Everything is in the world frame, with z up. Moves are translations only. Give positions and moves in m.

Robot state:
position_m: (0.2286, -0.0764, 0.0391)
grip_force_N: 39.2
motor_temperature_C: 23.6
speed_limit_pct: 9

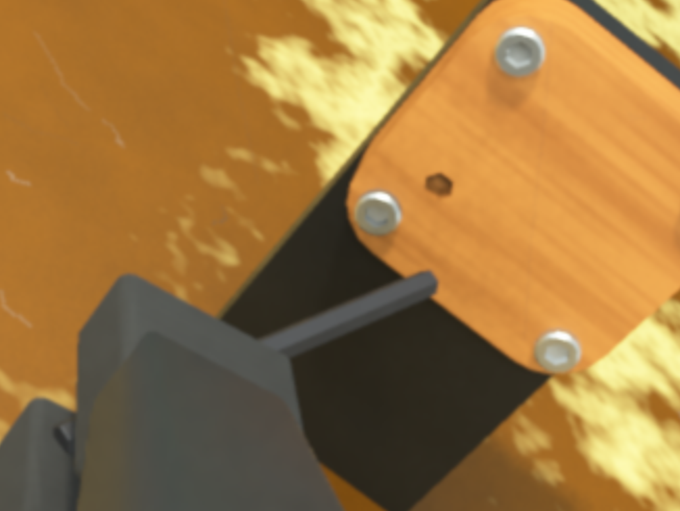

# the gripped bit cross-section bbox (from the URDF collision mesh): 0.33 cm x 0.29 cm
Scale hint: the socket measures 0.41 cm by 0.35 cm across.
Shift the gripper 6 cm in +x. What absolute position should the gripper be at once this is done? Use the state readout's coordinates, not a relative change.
(0.2886, -0.0764, 0.0391)

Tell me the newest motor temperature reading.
23.6 C
